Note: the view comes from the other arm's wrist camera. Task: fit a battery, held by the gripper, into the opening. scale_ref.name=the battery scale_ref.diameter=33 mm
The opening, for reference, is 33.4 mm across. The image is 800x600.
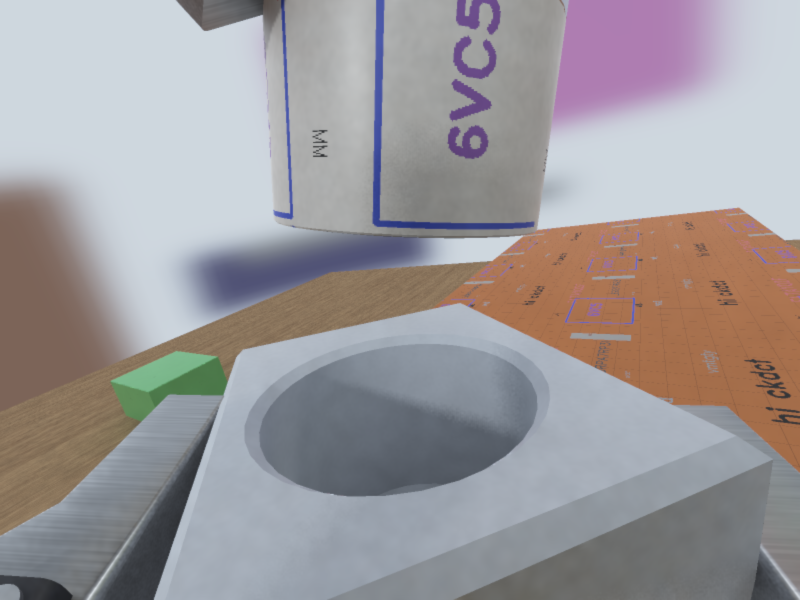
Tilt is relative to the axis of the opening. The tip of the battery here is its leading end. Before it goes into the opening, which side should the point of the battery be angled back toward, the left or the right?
It should be angled back toward the right.

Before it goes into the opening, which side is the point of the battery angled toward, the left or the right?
It's angled toward the left.

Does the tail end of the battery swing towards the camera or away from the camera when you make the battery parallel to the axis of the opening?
away

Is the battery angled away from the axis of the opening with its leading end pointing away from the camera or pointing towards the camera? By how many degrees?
away, 2°

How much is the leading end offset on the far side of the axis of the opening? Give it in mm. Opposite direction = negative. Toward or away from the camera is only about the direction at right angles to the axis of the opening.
7.6

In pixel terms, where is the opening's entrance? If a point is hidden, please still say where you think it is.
[395, 385]

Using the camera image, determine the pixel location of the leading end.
[405, 224]

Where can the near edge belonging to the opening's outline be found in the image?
[400, 481]

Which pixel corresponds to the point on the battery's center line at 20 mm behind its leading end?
[412, 51]

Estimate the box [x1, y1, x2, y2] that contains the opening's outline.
[257, 336, 536, 484]

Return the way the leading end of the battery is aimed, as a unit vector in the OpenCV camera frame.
[-0.04, 0.96, 0.28]

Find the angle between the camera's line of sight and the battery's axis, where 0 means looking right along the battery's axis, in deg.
86°

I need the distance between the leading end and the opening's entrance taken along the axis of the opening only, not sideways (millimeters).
19.1 mm

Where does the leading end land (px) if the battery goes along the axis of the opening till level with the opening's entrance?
[421, 357]
